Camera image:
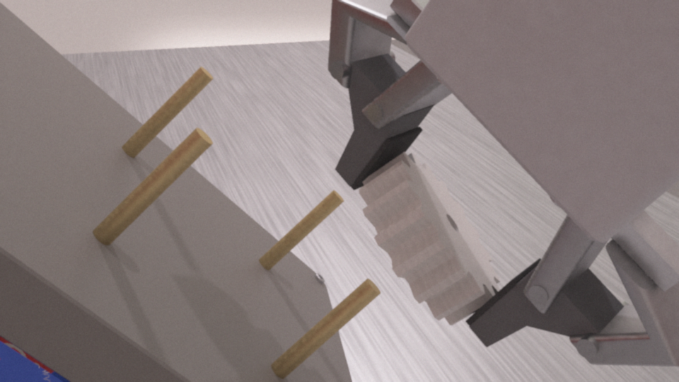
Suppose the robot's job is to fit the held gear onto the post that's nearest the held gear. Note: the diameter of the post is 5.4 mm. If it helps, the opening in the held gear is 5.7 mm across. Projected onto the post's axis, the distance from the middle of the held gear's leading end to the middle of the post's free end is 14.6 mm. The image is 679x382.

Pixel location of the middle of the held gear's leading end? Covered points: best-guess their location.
(410, 249)
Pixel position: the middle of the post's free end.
(373, 286)
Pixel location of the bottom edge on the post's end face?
(380, 293)
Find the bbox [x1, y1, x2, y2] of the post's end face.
[367, 278, 380, 293]
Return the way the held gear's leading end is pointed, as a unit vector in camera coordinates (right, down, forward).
[-0.78, 0.54, 0.31]
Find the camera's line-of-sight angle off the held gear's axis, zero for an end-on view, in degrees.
74 degrees
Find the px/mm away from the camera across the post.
0.8
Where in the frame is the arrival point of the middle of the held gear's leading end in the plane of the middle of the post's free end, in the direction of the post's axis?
(370, 285)
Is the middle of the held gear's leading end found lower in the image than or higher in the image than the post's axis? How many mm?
Higher, 0.7 mm
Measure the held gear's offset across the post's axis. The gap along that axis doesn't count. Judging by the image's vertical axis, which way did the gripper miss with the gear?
Up
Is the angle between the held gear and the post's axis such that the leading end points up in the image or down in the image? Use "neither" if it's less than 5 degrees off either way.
Up
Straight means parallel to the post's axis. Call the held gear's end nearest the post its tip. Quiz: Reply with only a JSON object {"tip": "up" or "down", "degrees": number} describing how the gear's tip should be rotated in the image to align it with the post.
{"tip": "down", "degrees": 9}
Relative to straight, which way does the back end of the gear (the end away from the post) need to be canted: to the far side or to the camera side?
Far side
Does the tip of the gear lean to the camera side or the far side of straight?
It leans to the far side, by 8°.
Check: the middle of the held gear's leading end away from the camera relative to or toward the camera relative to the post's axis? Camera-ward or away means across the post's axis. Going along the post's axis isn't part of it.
Toward
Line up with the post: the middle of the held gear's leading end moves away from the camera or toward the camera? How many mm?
Away, 2.9 mm
